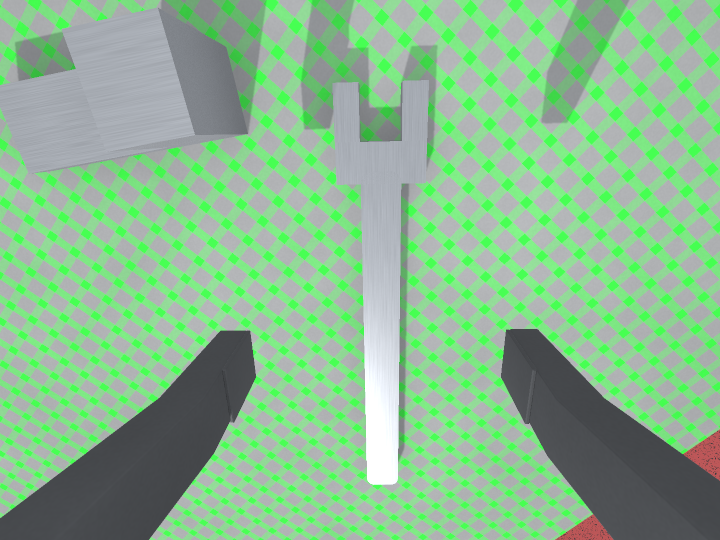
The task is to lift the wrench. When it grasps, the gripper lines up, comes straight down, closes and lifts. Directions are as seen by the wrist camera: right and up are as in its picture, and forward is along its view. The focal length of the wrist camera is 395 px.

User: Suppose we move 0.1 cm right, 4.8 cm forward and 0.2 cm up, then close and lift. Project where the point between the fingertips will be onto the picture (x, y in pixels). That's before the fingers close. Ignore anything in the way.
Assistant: (373, 323)

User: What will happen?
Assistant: It's held firmly, and lifts cleanly.

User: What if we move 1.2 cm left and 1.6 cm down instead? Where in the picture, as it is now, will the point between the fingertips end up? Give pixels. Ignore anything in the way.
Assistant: (334, 410)

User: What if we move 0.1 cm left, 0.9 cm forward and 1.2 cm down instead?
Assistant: (373, 386)

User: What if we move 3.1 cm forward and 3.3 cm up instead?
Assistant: (373, 244)

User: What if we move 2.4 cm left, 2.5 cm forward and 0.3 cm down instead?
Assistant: (305, 346)

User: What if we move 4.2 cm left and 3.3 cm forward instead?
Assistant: (258, 334)

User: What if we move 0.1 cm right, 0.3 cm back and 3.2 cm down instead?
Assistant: (381, 472)
